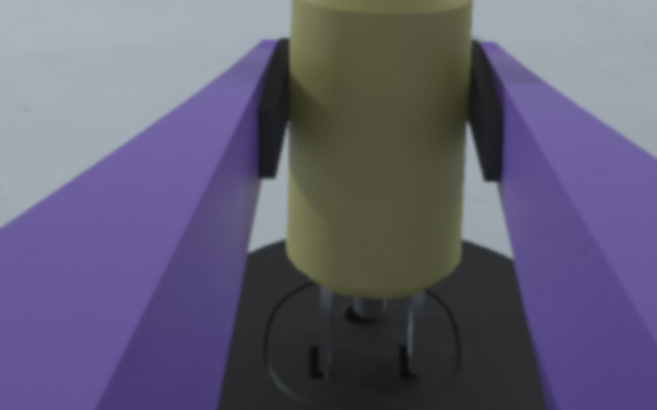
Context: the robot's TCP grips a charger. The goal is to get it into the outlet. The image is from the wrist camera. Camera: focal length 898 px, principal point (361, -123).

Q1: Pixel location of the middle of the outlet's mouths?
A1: (362, 336)
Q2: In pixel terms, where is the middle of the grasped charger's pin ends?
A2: (369, 336)
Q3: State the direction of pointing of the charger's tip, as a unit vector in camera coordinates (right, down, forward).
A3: [-0.03, 0.99, 0.14]
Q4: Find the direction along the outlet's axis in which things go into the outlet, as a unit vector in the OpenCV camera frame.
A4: [-0.01, 0.99, 0.14]
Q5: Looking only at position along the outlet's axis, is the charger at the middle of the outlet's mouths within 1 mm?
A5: yes
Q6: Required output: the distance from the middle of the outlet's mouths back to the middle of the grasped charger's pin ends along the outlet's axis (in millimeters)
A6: 0.3
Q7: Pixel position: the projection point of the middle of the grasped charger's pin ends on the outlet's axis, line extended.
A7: (362, 334)
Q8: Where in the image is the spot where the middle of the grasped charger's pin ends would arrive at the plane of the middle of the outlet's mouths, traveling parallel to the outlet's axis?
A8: (369, 337)
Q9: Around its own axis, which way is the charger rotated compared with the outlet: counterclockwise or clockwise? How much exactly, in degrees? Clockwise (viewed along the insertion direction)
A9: 1° clockwise
